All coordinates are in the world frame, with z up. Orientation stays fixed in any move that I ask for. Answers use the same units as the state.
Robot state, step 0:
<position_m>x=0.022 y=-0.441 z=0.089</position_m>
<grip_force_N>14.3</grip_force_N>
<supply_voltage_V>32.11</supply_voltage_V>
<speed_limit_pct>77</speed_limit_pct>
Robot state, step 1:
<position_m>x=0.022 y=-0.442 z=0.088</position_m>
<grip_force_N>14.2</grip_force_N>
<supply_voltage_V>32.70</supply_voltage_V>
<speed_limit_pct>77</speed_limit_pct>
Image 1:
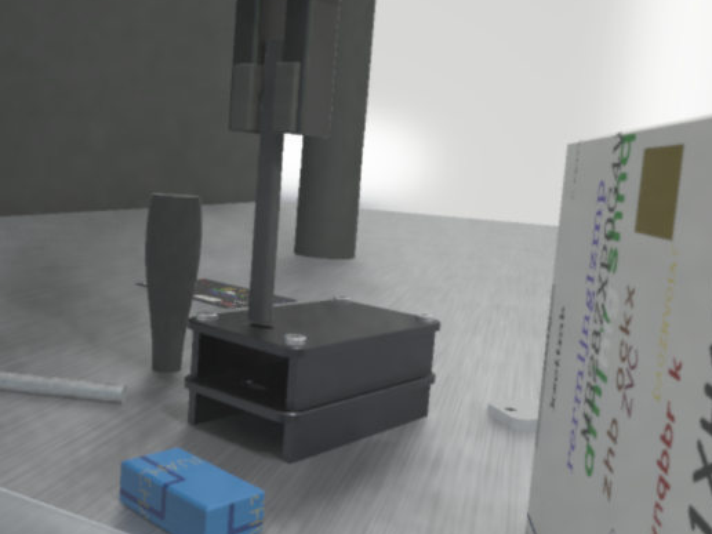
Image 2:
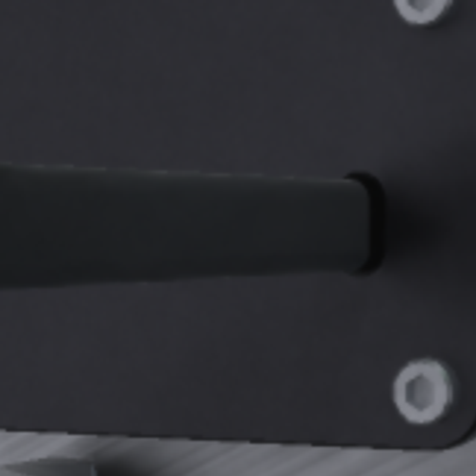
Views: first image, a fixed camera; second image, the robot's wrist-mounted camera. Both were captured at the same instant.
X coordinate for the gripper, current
0.022 m
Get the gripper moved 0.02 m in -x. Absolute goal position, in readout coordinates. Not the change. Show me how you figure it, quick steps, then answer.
Now at x=0.022 y=-0.442 z=0.088
Move by x=-0.020 y=0.000 z=0.000
x: 0.022 - 0.020 = 0.002
y: -0.442 + 0.000 = -0.442
z: 0.088 + 0.000 = 0.088
Answer: x=0.002 y=-0.442 z=0.088
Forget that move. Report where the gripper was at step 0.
x=0.022 y=-0.441 z=0.089
